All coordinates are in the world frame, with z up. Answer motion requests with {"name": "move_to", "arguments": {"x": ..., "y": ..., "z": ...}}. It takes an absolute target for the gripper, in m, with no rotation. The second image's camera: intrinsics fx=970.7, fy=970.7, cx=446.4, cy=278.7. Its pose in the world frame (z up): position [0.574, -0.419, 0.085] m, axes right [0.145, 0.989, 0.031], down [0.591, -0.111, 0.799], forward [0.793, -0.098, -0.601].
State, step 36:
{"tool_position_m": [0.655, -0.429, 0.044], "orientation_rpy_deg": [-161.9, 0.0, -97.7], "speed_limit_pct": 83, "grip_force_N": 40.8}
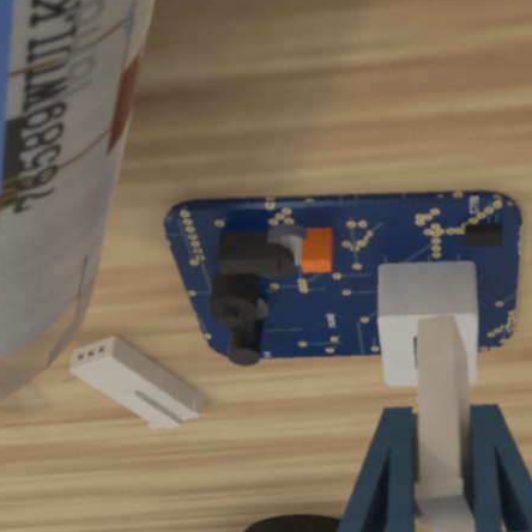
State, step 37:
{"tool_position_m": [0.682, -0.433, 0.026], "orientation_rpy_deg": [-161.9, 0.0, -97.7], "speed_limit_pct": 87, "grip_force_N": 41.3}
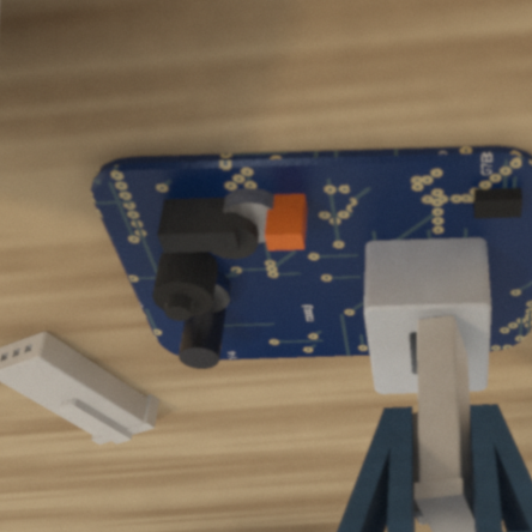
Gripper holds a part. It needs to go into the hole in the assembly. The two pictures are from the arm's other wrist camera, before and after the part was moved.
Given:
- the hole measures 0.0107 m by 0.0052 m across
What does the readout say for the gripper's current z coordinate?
0.026
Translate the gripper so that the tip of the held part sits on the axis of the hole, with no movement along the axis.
{"name": "move_to", "arguments": {"x": 0.686, "y": -0.435, "z": 0.026}}
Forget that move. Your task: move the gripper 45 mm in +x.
{"name": "move_to", "arguments": {"x": 0.727, "y": -0.433, "z": 0.026}}
